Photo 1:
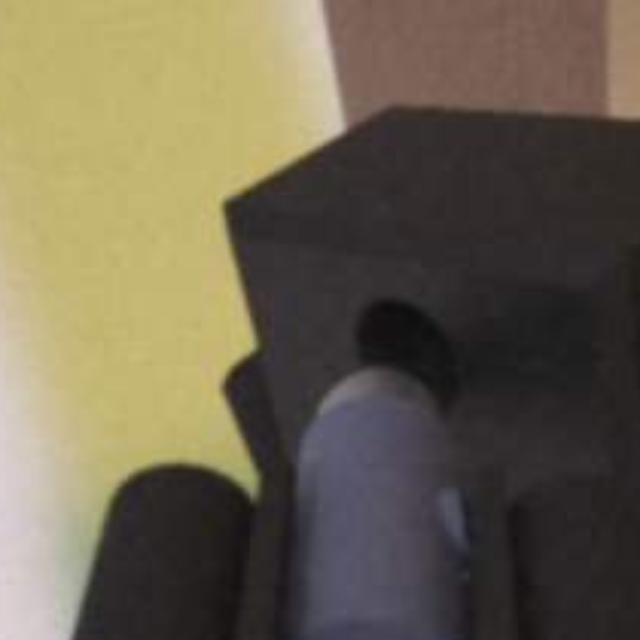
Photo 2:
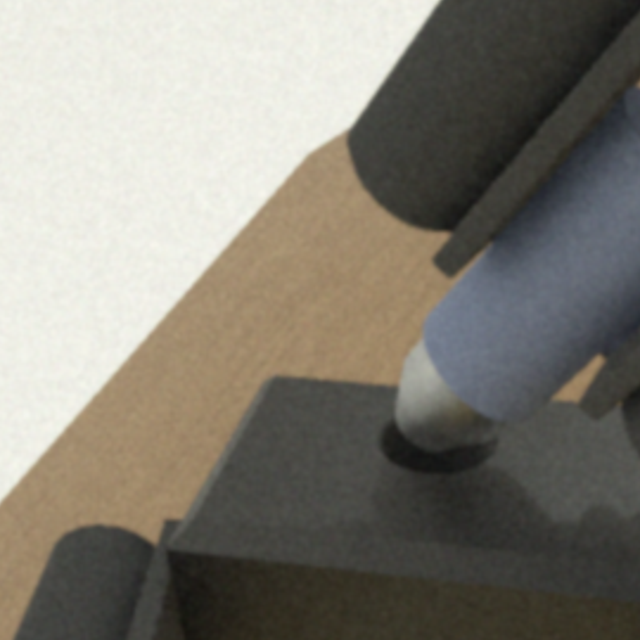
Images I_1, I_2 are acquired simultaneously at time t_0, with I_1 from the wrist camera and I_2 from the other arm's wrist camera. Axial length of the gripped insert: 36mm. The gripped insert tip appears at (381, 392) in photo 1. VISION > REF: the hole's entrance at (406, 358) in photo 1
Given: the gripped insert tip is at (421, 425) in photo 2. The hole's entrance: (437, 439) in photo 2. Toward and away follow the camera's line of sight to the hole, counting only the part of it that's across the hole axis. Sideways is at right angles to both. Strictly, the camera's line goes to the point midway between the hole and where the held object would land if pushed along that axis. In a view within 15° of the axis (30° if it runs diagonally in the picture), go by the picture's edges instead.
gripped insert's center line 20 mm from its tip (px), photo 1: (376, 535)
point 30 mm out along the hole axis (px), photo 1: (174, 538)
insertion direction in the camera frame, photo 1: [0.61, -0.49, 0.62]
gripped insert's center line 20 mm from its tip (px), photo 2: (553, 291)
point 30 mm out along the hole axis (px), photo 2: (440, 139)
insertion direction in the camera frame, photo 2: [0.00, 0.80, 0.60]
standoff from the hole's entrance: 2.9 mm
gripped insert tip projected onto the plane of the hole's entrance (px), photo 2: (421, 450)
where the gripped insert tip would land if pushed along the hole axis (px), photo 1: (400, 377)

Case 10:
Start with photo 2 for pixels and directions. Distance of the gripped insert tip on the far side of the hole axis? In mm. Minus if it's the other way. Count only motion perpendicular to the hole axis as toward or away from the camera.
-2.0

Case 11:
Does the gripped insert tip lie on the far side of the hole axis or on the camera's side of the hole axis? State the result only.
camera's side

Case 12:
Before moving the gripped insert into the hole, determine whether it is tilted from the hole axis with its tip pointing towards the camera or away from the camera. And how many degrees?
14° away

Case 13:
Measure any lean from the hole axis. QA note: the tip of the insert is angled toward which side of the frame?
Left

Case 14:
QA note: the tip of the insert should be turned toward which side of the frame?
Right

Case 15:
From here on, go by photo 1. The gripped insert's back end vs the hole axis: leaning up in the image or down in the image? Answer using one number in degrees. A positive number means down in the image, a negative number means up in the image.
26
